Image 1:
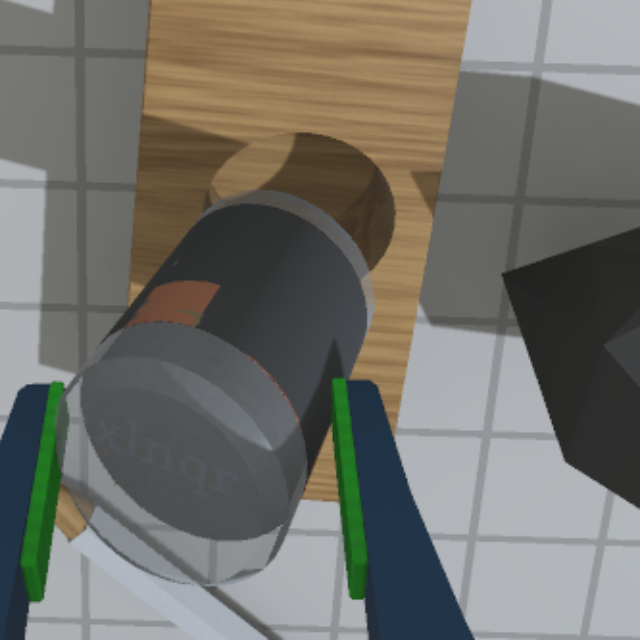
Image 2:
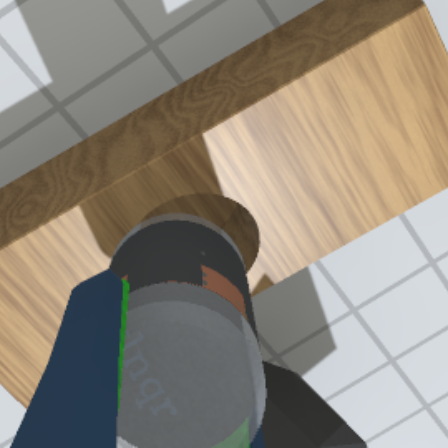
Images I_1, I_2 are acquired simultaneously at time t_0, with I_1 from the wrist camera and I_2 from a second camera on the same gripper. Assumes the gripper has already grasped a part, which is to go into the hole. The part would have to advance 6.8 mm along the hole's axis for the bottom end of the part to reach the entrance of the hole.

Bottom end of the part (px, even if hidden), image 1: [282, 272]
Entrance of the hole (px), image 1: [298, 218]
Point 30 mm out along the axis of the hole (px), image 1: [317, 377]
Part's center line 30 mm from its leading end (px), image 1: [194, 424]
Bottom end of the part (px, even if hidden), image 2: [177, 276]
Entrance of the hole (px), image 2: [194, 249]
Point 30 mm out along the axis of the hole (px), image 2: [226, 377]
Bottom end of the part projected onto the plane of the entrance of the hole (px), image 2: [172, 251]
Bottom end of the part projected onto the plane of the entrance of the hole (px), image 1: [279, 241]
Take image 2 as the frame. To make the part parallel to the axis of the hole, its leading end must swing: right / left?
Left
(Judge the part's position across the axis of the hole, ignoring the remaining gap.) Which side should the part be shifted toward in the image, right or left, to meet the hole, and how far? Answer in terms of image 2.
Right, 4.4 mm
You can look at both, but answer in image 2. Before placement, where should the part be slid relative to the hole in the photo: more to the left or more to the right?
It should be slid more to the right.
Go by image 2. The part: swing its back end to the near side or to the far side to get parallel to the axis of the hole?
Far side
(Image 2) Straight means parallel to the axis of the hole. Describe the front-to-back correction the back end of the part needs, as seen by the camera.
Leaning away from the camera
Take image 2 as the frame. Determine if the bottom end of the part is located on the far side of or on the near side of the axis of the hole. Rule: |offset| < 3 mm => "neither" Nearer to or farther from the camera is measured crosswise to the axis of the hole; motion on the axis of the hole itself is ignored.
neither
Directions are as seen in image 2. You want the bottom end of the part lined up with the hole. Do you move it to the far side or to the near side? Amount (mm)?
Far side, 0.8 mm
